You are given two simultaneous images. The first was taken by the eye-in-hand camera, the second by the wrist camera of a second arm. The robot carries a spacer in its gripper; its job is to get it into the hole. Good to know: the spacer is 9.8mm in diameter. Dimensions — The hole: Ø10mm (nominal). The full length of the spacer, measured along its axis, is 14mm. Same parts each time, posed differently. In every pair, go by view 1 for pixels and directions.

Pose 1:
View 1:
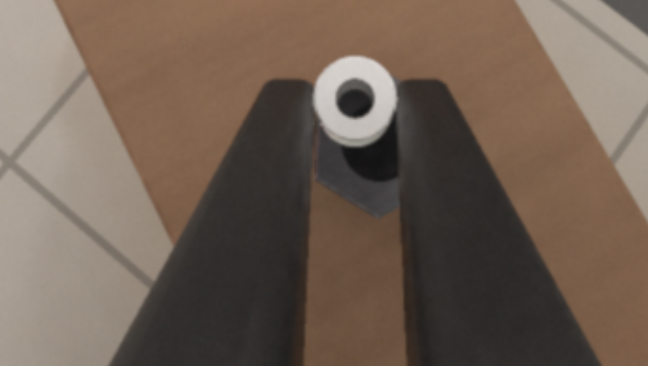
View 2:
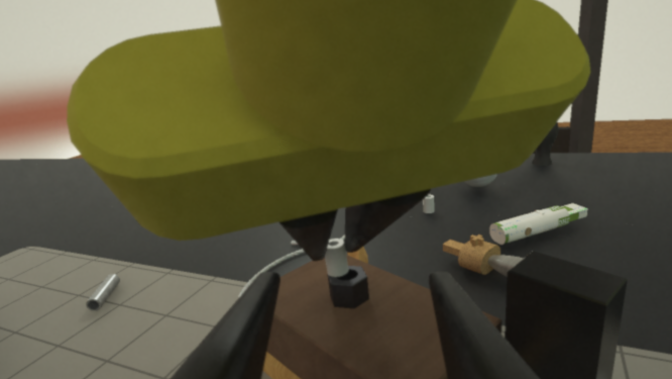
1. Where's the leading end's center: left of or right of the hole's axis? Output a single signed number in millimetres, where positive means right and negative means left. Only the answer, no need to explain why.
-3
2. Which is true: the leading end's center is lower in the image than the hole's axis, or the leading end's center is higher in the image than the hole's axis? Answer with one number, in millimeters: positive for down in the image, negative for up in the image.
-4
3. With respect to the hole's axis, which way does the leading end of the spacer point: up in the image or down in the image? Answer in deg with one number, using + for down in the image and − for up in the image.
0
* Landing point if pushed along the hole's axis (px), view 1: [354, 107]

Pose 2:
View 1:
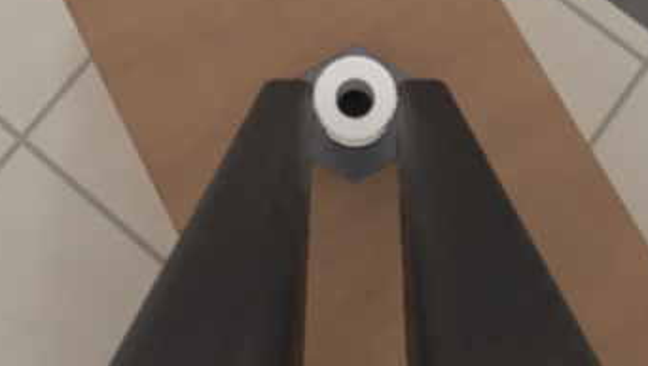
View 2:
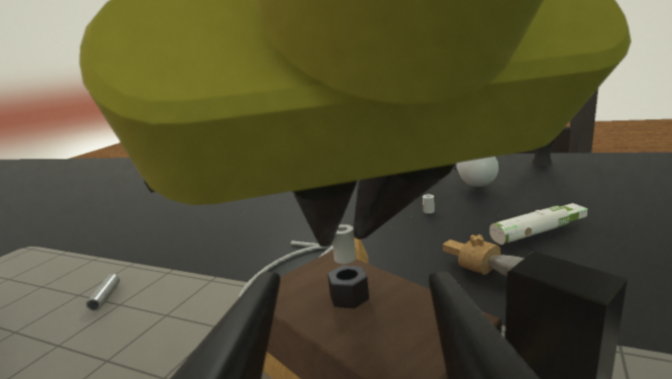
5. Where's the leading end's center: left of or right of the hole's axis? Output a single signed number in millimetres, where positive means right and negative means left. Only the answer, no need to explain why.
0
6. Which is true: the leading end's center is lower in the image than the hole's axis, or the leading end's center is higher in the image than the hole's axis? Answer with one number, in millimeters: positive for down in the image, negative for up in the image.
0
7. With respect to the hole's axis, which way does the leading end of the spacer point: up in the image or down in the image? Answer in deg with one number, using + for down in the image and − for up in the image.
0
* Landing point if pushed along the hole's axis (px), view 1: [355, 112]

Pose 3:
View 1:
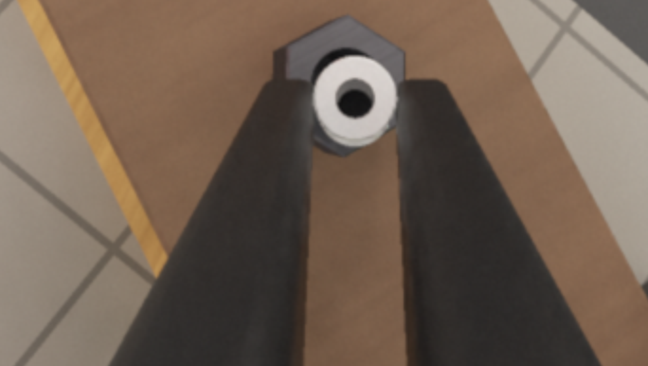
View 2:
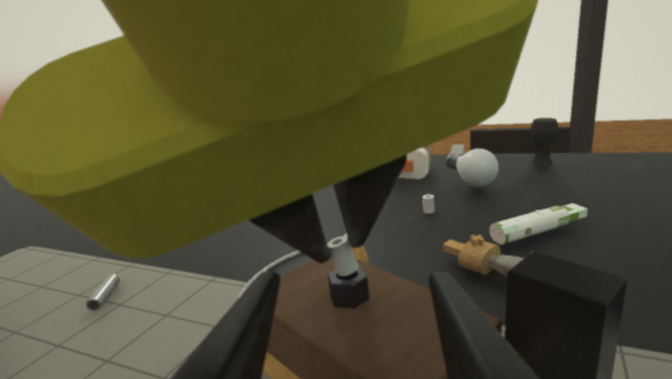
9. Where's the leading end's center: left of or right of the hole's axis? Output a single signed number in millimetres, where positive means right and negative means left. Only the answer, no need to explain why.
0
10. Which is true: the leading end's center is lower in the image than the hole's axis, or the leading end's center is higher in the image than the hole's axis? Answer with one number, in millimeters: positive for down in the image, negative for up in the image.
3
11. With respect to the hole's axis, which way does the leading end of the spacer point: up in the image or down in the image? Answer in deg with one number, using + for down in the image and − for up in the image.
5
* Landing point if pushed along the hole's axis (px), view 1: [347, 107]

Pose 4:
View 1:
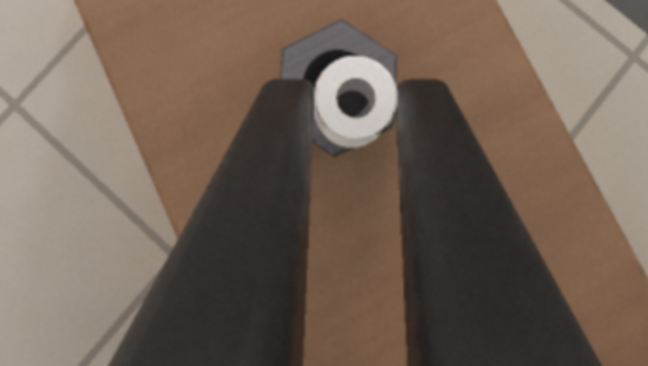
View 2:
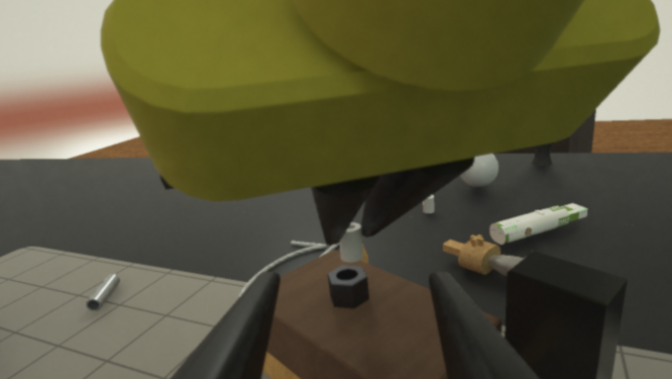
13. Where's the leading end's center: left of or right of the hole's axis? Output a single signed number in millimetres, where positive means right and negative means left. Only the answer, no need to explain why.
2
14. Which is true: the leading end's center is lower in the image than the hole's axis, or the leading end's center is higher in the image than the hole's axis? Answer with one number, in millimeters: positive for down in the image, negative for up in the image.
4
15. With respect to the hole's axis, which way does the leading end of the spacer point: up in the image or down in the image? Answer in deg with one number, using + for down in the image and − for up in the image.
1
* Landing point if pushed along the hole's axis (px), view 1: [352, 114]

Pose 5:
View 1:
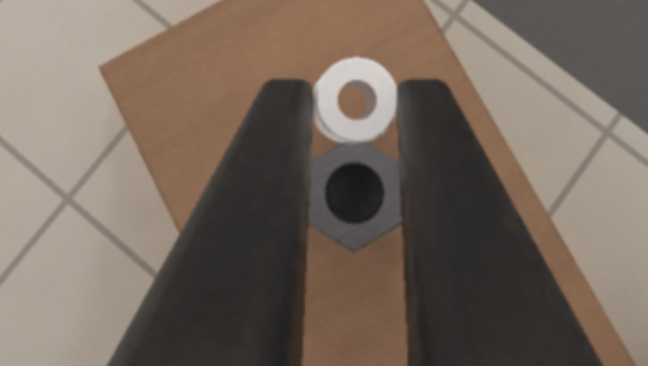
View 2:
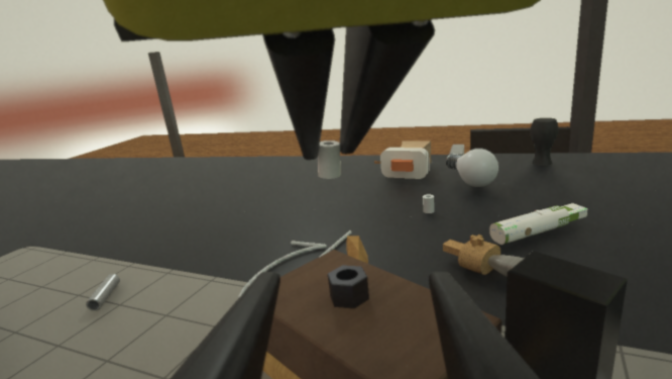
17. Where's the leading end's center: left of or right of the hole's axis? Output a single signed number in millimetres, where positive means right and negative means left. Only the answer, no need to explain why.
-1
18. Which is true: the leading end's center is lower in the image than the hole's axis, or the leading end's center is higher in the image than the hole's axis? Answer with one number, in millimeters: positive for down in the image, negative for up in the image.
-11
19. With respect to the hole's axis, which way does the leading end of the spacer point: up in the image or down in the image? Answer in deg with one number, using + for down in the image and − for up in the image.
-2
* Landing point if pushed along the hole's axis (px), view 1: [349, 124]

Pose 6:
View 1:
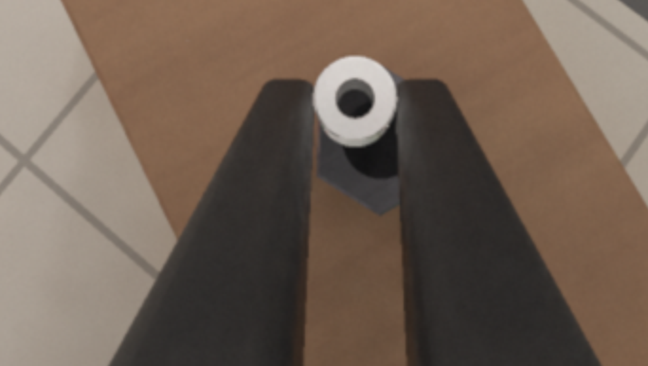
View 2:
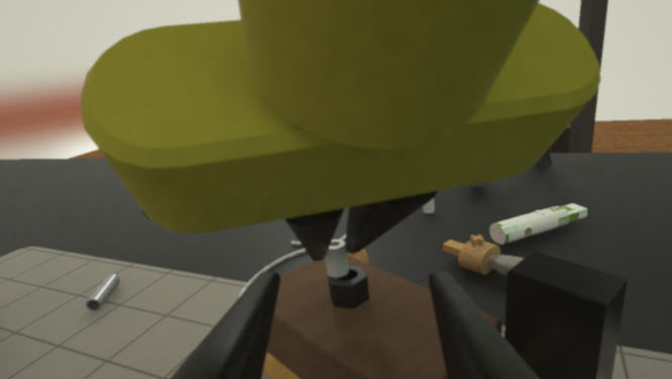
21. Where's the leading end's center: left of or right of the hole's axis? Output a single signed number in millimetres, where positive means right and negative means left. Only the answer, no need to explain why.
-3
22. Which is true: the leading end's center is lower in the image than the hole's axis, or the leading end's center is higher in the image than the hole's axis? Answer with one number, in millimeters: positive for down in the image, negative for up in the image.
-4
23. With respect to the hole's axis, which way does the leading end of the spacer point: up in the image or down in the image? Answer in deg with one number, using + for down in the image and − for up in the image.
0
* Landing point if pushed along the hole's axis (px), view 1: [355, 107]
